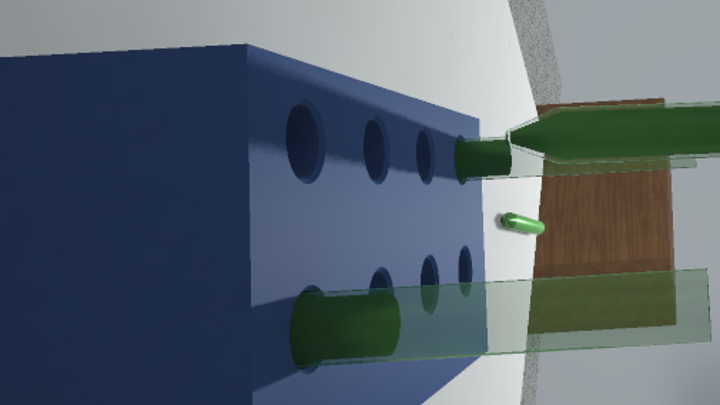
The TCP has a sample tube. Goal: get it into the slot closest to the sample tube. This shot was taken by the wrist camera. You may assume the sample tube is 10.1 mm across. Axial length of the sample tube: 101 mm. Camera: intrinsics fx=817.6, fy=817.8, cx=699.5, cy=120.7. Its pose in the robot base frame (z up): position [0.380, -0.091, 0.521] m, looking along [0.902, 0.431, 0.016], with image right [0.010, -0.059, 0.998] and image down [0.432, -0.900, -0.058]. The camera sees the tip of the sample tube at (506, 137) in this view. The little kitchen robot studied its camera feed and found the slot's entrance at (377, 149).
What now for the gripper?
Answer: Swing the sample tube's tail end 4° towards the camera, pivoting on its tip. Move the sample tube 0.8 mm down in the image and 1.6 mm towards the camera. Then guide it straight in.
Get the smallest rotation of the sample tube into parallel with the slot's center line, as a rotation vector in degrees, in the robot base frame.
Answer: [1, -4, 0]
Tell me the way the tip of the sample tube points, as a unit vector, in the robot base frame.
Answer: [-0.07, -0.01, -1.00]
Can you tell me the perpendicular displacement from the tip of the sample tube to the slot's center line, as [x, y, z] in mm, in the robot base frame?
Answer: [-1.1, -1.4, 0.0]
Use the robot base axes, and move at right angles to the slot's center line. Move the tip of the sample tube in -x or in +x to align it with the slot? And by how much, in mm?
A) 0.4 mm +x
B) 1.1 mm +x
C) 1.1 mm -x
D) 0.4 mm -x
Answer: C
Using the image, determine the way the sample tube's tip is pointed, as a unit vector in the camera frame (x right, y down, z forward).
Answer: [-1.00, 0.04, -0.08]
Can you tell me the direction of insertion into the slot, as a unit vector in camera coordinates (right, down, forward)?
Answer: [-1.00, 0.06, -0.02]
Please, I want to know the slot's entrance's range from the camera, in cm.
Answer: 15.3 cm
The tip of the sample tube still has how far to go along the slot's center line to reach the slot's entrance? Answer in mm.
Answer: 22.1 mm
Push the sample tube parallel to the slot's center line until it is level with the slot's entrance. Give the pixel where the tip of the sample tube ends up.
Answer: (380, 145)
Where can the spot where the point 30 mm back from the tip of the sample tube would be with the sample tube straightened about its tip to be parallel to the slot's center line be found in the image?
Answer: (676, 128)
